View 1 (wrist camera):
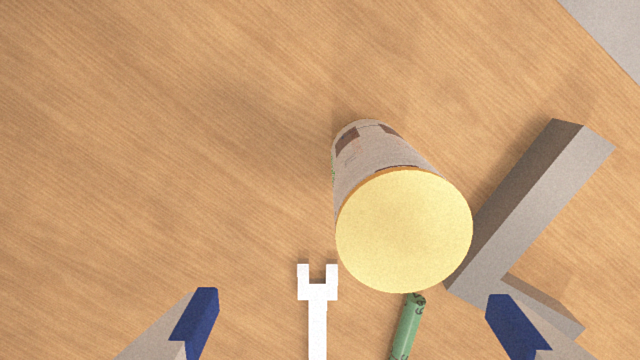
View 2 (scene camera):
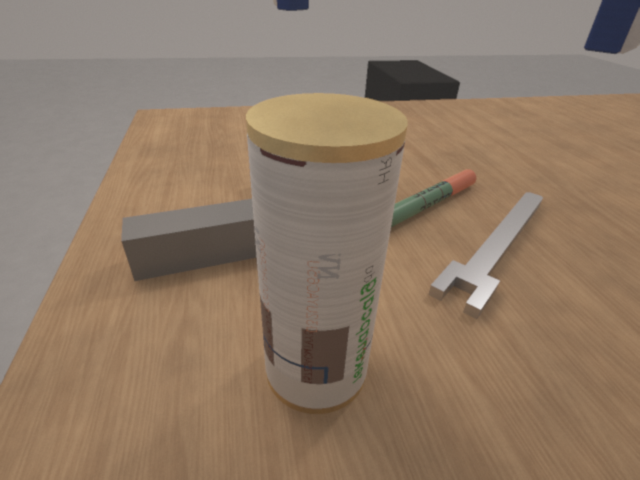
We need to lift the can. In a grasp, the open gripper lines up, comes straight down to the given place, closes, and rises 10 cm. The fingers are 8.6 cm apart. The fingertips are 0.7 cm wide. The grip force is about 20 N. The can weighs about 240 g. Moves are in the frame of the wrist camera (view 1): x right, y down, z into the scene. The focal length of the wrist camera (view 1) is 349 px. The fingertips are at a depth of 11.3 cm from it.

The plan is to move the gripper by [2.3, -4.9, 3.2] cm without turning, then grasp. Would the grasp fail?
Yes

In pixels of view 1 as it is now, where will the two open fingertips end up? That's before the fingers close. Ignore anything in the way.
[296, 156] and [504, 160]

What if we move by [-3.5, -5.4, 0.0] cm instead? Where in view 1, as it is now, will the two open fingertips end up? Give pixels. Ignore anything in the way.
[111, 133] and [376, 138]

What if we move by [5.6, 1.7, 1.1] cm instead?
[386, 337] and [630, 343]
